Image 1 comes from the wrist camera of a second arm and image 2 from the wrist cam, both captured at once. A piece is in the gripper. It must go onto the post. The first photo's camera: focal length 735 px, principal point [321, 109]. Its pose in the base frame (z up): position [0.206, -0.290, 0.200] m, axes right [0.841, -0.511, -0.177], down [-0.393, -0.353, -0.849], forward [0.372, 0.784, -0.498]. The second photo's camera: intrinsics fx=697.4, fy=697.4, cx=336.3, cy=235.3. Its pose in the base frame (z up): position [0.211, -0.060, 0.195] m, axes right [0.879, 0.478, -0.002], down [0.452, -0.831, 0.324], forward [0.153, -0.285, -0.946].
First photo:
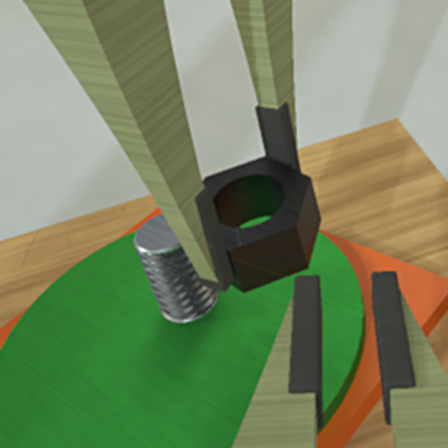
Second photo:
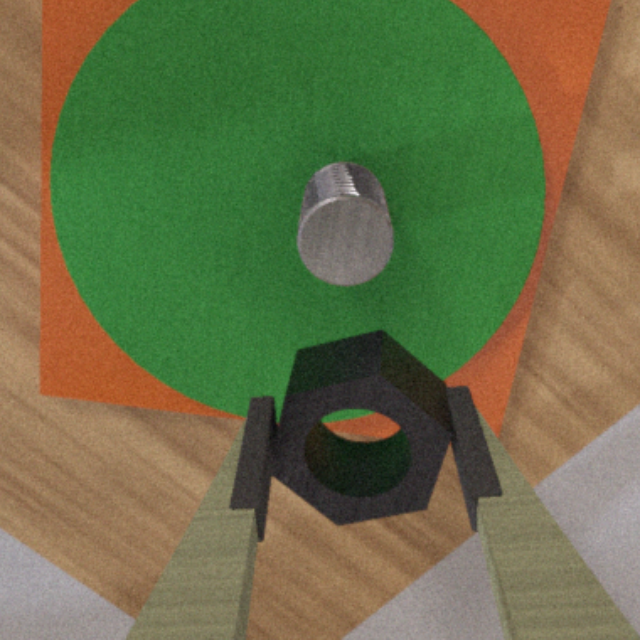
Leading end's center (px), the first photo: [261, 242]
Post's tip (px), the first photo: [164, 230]
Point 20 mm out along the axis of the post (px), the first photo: [145, 178]
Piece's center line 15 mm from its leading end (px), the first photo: [249, 205]
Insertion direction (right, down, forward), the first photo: [0.18, 0.85, 0.50]
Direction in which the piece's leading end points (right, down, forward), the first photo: [0.18, 0.79, 0.58]
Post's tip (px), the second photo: [345, 242]
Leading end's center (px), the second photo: [362, 401]
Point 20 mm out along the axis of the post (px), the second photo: [346, 281]
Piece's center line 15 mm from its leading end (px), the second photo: [358, 447]
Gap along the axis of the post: 1.9 mm
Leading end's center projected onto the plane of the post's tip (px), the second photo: [362, 397]
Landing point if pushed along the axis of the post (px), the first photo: [263, 247]
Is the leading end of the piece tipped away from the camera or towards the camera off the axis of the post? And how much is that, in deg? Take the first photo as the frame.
Away, 5°
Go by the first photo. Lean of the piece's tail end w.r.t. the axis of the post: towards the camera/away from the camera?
Towards
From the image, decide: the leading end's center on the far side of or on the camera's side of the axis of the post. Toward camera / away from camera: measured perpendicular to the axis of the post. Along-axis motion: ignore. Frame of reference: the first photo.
Camera's side
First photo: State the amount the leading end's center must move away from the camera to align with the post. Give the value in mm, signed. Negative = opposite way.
+24.2
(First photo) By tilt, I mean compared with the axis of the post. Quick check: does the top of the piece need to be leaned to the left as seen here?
No.
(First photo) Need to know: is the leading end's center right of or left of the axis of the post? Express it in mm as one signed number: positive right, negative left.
+26.0
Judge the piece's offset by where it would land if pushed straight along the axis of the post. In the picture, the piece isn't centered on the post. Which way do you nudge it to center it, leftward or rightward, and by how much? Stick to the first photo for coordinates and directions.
Leftward, 26.0 mm
